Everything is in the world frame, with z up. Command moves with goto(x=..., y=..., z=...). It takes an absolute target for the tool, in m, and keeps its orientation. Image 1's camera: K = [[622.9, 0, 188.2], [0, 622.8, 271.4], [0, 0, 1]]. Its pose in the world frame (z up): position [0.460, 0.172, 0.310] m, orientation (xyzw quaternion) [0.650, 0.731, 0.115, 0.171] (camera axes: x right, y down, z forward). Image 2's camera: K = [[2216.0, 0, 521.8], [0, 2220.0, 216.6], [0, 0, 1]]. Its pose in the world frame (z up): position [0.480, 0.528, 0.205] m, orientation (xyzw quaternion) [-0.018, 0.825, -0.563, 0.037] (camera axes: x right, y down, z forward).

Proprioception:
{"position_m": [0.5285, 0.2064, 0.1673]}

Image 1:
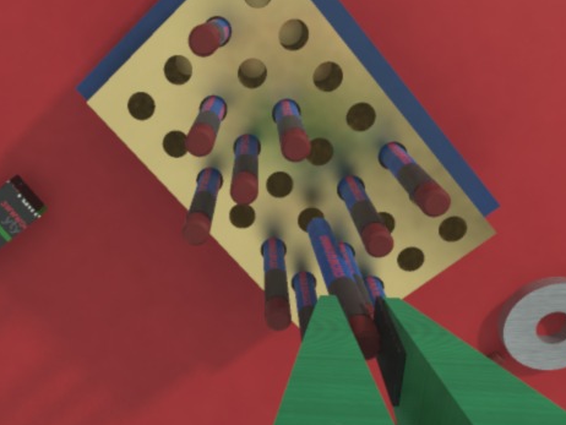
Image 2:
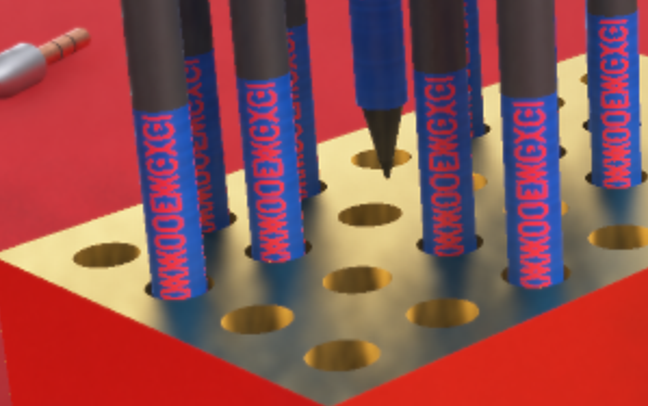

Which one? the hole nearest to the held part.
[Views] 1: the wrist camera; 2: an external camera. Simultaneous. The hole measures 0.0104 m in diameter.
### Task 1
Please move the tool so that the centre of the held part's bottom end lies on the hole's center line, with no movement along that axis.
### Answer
goto(x=0.5317, y=0.2064, z=0.1673)
